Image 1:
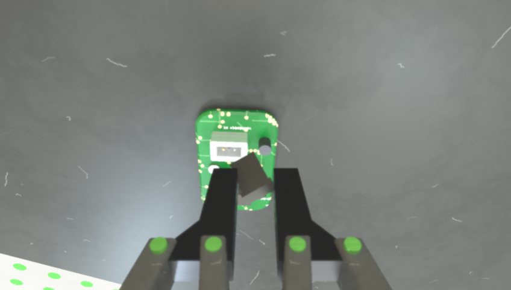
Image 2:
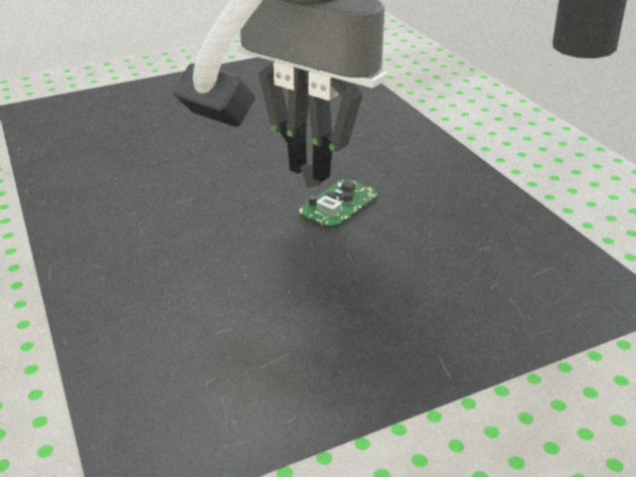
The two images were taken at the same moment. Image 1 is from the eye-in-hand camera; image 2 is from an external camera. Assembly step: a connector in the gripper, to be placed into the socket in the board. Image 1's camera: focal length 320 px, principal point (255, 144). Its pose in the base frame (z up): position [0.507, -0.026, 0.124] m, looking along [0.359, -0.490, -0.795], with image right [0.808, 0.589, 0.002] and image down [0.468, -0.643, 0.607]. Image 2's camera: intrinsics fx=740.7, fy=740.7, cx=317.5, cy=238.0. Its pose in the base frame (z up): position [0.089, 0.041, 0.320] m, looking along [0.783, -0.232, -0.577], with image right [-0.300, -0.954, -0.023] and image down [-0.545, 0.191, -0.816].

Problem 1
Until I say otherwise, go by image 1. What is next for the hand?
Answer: Tilt the connector's back end 21° left and 3° to the near side, pivoting on its tip. Turn it 24° clockwise, as seen from its back end. Shift the connector 6.4 mm left and 9.6 mm to the far side. Then push it straight in.
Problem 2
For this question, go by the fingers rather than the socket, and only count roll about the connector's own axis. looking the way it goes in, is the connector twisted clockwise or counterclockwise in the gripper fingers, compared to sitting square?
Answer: counterclockwise
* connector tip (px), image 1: (243, 160)
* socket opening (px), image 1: (228, 151)
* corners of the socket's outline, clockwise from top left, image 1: (216, 146), (241, 147), (241, 157), (216, 156)
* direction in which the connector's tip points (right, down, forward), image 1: [-0.36, -0.63, 0.69]
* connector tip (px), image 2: (314, 185)
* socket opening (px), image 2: (329, 202)
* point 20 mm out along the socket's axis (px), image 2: (328, 180)
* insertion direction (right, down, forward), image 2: [0.02, 0.82, 0.58]
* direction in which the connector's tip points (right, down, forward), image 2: [0.26, 0.92, 0.30]
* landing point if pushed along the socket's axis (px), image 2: (314, 204)
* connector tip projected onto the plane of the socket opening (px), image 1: (244, 135)
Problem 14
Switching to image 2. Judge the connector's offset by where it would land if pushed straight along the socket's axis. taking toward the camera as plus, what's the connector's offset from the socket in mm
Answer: +2.8 mm
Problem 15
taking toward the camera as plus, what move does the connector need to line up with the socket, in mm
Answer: -2.8 mm
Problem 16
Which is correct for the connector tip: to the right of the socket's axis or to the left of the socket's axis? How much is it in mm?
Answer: left, 11.2 mm
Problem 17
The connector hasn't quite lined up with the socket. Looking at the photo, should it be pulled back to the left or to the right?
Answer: It should be pulled back to the right.
